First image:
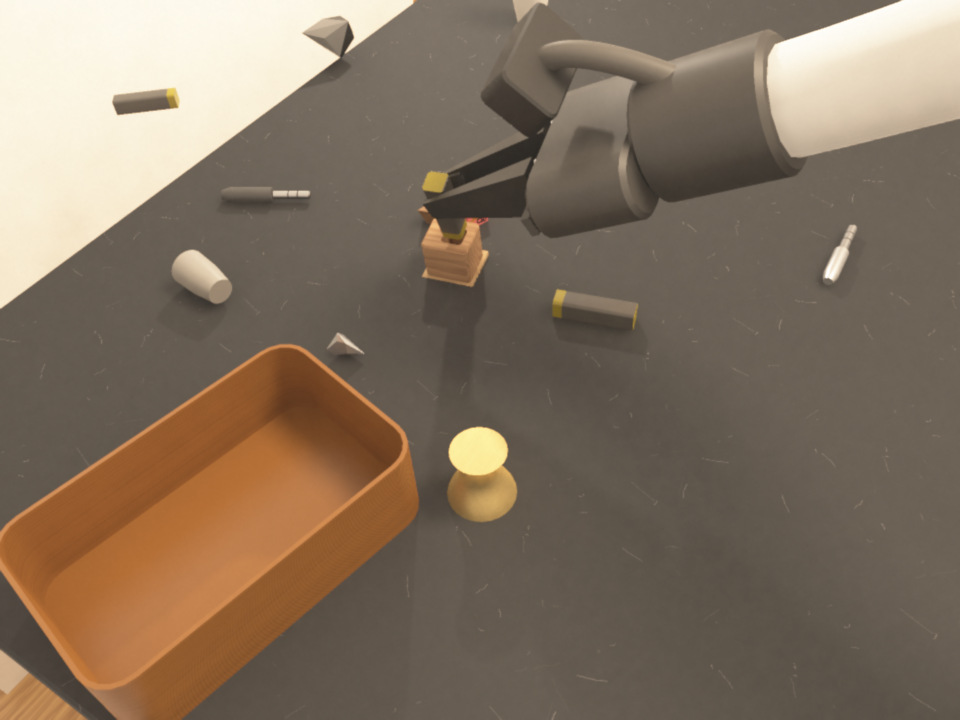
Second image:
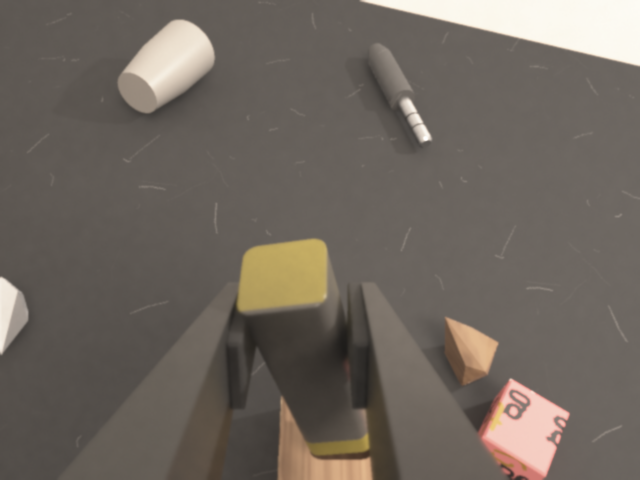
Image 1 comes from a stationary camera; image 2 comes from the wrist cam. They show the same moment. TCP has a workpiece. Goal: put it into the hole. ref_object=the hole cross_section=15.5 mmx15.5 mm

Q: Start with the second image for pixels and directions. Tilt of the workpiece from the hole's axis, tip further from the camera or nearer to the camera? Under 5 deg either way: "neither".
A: neither

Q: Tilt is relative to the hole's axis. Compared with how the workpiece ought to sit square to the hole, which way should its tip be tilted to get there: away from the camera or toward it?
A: Away from the camera

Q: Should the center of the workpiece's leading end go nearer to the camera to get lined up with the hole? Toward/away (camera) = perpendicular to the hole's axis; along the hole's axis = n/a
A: No

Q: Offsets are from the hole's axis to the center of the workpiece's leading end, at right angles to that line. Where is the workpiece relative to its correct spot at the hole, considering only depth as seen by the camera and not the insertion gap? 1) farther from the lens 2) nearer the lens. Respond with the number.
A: 2

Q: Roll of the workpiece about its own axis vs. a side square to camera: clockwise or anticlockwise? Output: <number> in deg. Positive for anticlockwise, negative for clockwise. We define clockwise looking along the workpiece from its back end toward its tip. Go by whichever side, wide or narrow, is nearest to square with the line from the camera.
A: -19

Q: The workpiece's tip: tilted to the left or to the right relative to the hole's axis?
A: Right
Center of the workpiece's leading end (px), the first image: (455, 229)
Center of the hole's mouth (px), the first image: (454, 235)
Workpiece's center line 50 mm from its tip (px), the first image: (437, 186)
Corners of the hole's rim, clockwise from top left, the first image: (447, 225), (468, 229), (460, 245), (439, 241)
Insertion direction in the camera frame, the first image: [0.09, 0.58, 0.81]
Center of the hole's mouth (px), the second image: (340, 427)
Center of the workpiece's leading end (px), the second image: (339, 422)
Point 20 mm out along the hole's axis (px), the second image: (343, 390)
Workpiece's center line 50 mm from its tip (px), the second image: (289, 292)
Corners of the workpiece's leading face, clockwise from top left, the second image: (309, 396), (369, 391), (372, 451), (307, 456)
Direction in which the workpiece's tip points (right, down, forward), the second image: [0.20, 0.67, 0.72]
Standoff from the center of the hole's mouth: 7 mm
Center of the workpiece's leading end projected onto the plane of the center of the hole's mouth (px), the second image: (338, 434)
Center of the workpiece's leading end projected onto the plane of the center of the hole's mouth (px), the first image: (456, 236)

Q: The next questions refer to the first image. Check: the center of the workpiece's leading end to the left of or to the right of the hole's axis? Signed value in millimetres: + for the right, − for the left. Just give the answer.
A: 1

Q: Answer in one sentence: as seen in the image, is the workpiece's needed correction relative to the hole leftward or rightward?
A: Its needed correction is leftward.
